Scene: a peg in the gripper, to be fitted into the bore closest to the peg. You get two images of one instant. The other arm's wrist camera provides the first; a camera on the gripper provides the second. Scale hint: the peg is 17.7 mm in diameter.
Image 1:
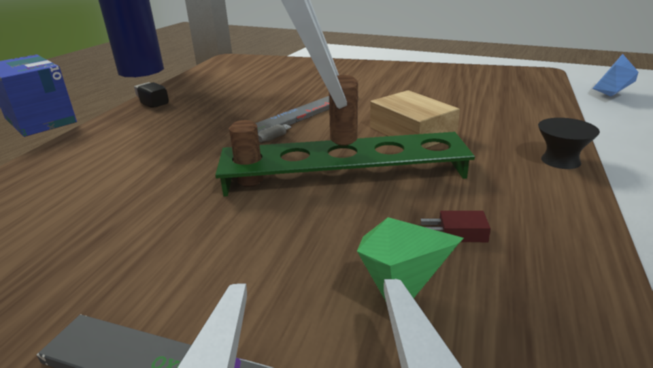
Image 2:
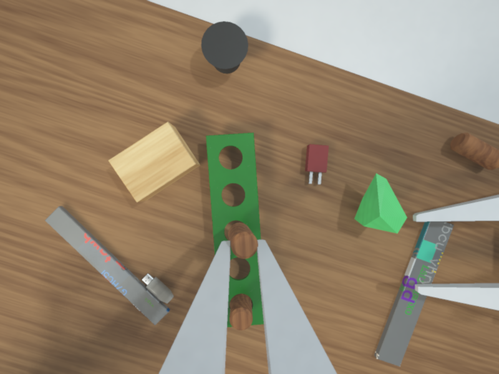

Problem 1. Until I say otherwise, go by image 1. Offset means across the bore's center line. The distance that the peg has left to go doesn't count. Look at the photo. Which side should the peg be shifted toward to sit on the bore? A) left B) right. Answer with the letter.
A
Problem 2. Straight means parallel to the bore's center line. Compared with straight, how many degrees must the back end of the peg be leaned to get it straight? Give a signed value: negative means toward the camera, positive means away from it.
+6°
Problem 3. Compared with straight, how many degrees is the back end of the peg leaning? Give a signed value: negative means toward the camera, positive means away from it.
-6°
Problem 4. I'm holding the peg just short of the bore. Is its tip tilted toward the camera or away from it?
Away from the camera.
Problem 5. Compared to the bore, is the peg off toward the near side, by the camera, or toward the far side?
Toward the near side, 3 mm.
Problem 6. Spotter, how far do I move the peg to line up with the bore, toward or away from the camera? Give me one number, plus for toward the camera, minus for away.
-3 mm
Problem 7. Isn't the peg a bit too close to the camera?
Yes
